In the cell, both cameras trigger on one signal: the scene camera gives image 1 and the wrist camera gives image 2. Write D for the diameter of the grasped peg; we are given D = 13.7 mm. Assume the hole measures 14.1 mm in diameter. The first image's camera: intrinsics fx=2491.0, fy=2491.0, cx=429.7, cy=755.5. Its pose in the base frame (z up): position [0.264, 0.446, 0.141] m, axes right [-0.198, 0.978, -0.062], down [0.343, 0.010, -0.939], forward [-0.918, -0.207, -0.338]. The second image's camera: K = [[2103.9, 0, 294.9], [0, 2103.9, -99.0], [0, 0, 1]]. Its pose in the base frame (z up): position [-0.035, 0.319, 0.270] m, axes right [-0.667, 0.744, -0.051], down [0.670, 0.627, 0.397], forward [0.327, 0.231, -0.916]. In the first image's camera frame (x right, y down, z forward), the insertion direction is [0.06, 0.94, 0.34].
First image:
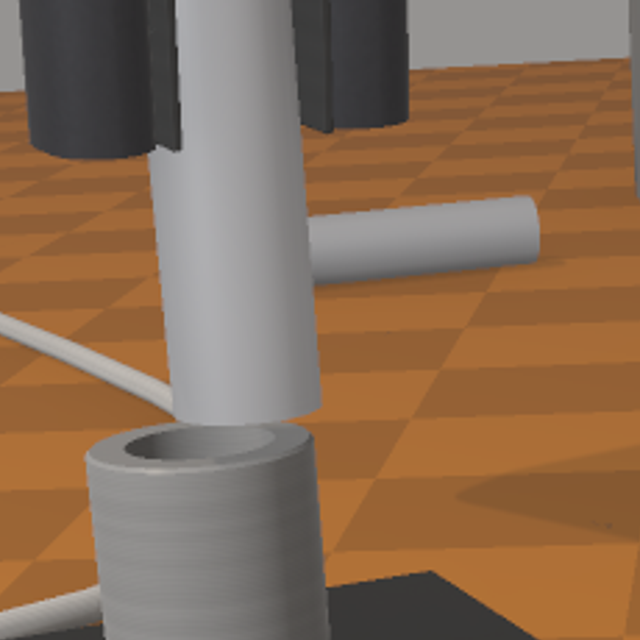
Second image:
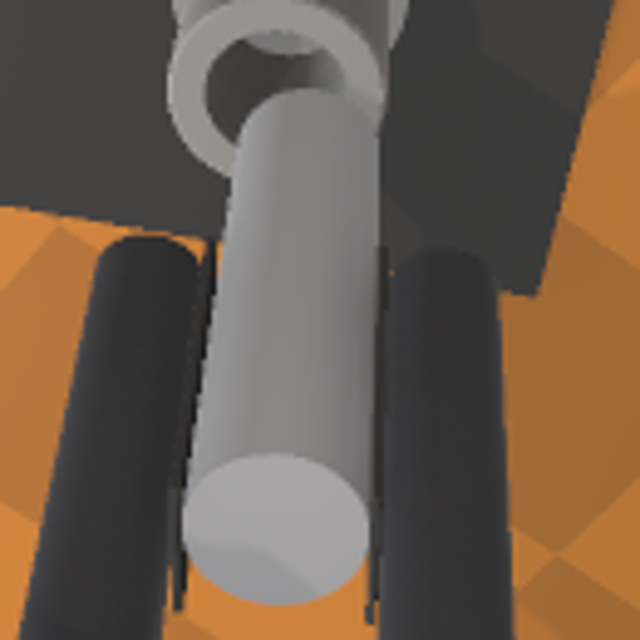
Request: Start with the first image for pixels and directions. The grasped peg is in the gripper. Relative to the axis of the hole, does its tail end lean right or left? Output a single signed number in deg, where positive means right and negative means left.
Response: 0
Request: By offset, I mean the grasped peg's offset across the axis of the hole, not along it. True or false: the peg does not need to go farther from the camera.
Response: False
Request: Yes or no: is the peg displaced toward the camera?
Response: Yes
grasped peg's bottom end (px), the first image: [248, 409]
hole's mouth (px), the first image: [199, 442]
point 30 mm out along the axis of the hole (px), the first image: [168, 112]
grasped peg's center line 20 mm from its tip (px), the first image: [228, 188]
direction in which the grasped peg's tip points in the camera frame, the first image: [0.06, 0.94, 0.34]
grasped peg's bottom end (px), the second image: [308, 151]
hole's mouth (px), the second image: [276, 95]
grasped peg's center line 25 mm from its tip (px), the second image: [295, 300]
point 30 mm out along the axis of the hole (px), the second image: [255, 268]
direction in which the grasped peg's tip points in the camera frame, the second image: [0.05, -0.40, 0.92]
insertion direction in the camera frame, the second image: [0.05, -0.40, 0.92]
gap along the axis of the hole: 3.2 mm
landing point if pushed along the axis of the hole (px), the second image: [310, 134]
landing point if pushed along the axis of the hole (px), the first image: [251, 443]
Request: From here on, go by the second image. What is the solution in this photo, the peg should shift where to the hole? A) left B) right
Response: A
